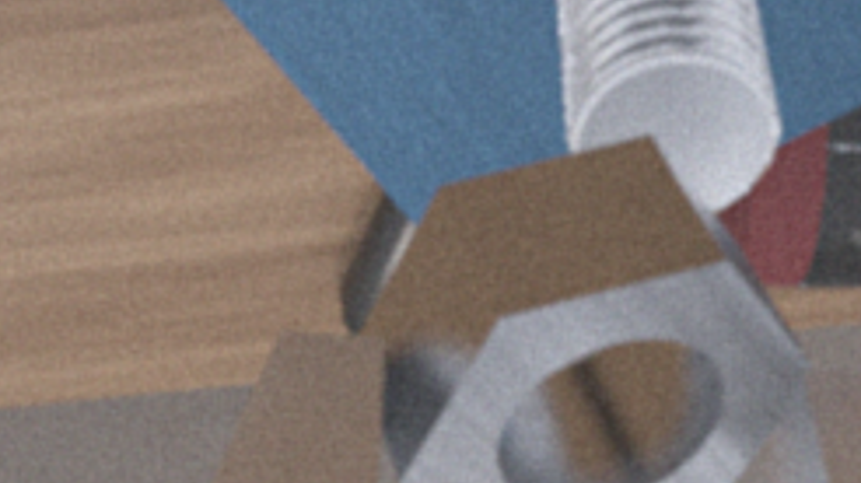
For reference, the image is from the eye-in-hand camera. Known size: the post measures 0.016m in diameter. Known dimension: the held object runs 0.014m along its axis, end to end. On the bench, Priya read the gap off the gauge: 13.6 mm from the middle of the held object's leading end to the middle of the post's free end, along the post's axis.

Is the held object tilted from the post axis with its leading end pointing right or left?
Left
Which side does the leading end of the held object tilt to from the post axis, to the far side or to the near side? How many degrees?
5 deg to the near side
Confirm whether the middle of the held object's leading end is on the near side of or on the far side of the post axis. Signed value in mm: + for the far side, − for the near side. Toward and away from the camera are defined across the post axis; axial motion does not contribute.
+2.0
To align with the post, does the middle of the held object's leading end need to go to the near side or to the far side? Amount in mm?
2.0 mm to the near side
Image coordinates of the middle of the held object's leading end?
(546, 296)
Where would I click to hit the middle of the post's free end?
(673, 144)
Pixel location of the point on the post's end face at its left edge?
(578, 156)
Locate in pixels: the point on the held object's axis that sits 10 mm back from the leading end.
(593, 391)
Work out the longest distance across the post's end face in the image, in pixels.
195
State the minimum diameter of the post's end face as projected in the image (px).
155
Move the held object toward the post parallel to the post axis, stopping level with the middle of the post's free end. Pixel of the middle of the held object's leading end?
(541, 182)
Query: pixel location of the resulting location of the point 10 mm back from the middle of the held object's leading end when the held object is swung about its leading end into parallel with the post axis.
(551, 391)
